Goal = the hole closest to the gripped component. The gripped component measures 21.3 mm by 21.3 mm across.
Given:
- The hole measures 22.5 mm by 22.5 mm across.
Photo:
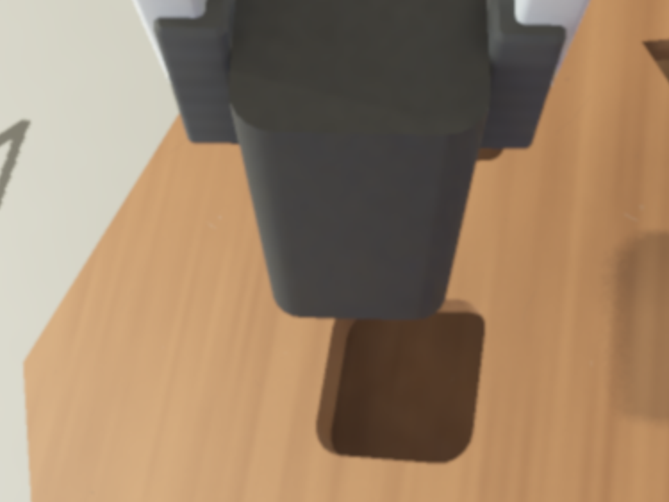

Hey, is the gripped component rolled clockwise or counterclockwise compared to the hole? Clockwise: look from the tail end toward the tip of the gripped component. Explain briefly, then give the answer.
Across its tip, its midline runs from (274, 236) to (446, 239)
Matched to the hole, that would run from (275, 225) to (445, 251)
So it's rolled about 9° counterclockwise
So: counterclockwise

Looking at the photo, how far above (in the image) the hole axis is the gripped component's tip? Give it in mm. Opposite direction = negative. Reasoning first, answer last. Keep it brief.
Tip at (360, 238), hole at (399, 377)
Gap along the axis ≈ 17.1 mm
Pushed straight in, it lands at (406, 287)
Its miss has a component of 88.2 px up in the image
Scale that way ≈ 6.89 px/mm
Offset = 88.2 / 6.89 = 12.8 mm
So: 12.8

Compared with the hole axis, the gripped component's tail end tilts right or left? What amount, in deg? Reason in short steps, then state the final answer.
Tip at (360, 238)
30 mm back along its center line: (360, 107)
If it were straight, that would be at (244, 114)
The difference has a component of 108.9 px right
At about 9.57 px/mm, that's 108.9 / 9.57 = 11.4 mm
Its tail end leans asin(11.4 / 30) = 22° that way, so its tip points left
So: 22° right

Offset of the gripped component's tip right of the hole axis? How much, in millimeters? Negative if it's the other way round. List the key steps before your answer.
Tip at (360, 238), hole at (399, 377)
Gap along the axis ≈ 17.1 mm
Pushed straight in, it lands at (406, 287)
Its miss has a component of 8.1 px right
Scale that way ≈ 6.94 px/mm
Offset = 8.1 / 6.94 = 1.2 mm
So: 1.2

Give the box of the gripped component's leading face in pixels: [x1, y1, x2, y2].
[270, 161, 447, 320]

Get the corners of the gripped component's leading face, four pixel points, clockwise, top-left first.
(278, 161), (444, 163), (447, 320), (270, 317)

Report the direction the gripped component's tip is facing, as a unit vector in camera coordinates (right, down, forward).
[-0.02, 0.38, 0.93]
